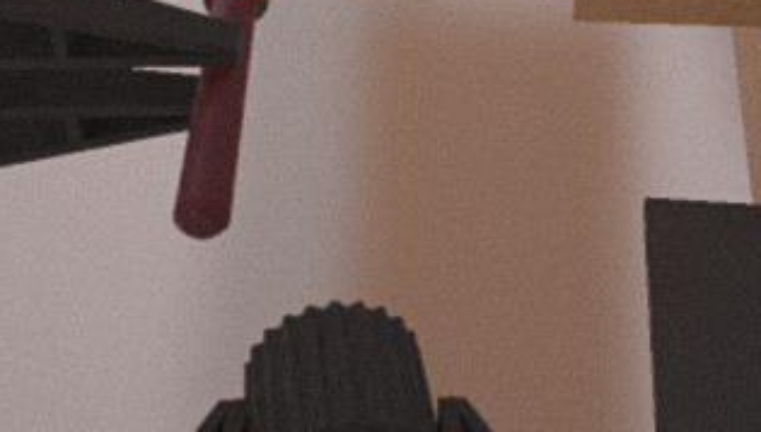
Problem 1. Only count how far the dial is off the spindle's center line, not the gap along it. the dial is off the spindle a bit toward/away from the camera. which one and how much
away, 8 mm
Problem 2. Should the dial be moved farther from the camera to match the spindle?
No
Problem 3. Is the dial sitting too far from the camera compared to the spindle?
Yes
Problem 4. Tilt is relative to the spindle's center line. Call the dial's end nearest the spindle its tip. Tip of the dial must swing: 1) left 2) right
2
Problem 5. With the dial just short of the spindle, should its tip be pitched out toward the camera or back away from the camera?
Out toward the camera
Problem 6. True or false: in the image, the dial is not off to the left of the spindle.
True
